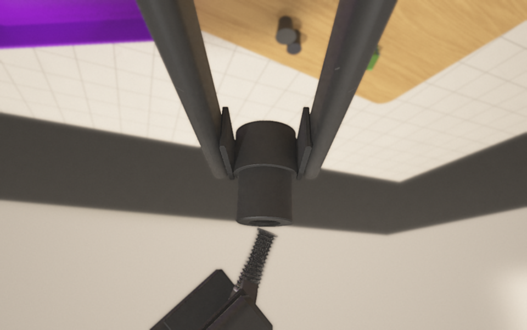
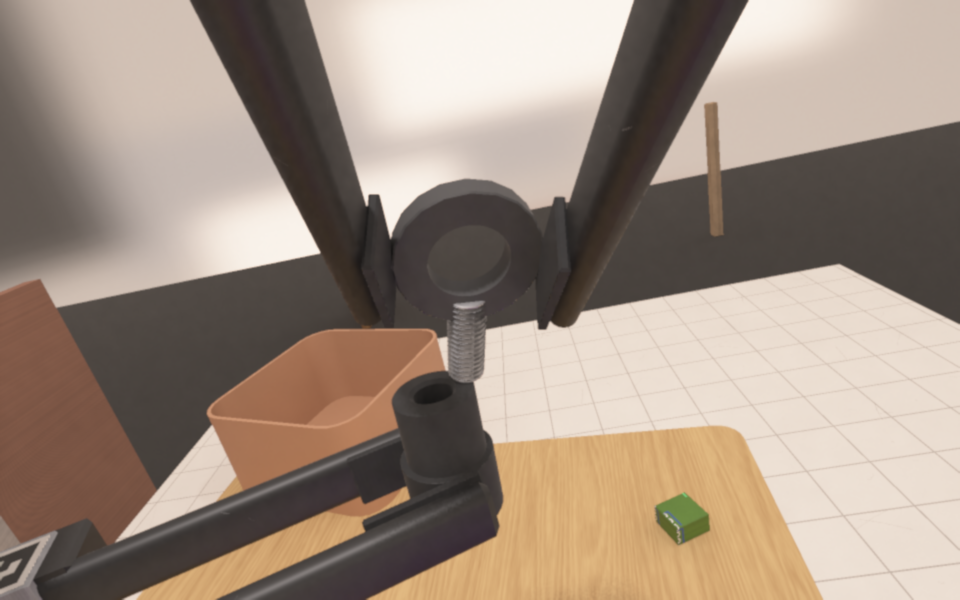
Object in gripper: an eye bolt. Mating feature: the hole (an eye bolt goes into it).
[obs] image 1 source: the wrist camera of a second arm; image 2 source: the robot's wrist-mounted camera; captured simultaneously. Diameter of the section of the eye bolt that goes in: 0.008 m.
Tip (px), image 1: (267, 231)
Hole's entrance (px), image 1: (264, 223)
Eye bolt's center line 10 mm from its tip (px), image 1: (256, 261)
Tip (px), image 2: (466, 370)
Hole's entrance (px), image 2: (432, 390)
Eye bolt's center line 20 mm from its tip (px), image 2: (466, 296)
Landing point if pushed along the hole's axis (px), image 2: (467, 376)
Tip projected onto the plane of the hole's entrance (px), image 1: (267, 227)
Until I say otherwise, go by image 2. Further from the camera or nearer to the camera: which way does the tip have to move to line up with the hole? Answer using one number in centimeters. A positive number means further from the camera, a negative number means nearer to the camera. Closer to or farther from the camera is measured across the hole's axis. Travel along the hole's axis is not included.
-0.3
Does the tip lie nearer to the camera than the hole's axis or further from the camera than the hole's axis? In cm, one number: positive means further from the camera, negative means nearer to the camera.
+0.3
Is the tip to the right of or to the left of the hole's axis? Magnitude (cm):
0.8 cm right
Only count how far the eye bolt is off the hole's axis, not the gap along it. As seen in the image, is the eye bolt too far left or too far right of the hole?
Too far right
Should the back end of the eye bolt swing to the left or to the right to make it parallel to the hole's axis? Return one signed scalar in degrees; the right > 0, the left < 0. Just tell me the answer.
-7.8
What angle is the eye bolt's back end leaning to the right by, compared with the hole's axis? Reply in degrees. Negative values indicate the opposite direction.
+7.8
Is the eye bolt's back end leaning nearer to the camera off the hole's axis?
Yes
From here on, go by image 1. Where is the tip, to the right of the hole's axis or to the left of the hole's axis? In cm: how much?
0.1 cm right
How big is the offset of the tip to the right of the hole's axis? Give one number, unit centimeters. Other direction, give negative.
+0.1
